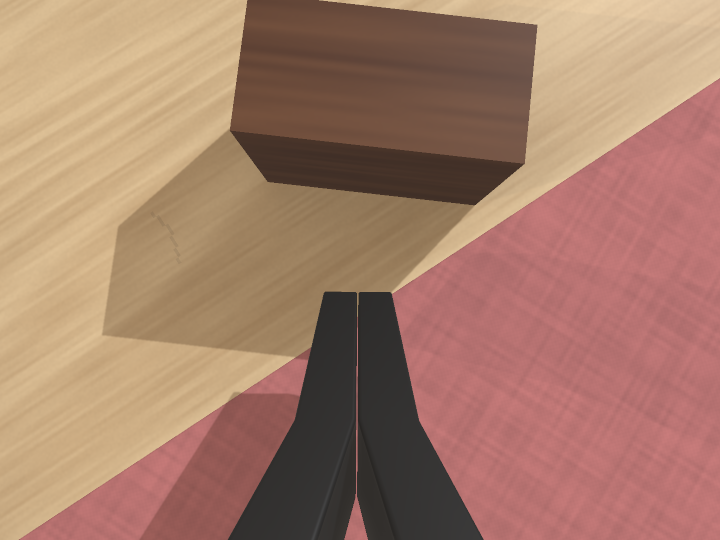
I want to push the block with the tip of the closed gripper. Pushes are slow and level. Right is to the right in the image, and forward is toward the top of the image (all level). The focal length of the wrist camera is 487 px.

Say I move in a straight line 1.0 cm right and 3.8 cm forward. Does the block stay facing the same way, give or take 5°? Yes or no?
No

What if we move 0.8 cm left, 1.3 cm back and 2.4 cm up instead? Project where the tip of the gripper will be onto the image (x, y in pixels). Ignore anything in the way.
(292, 439)
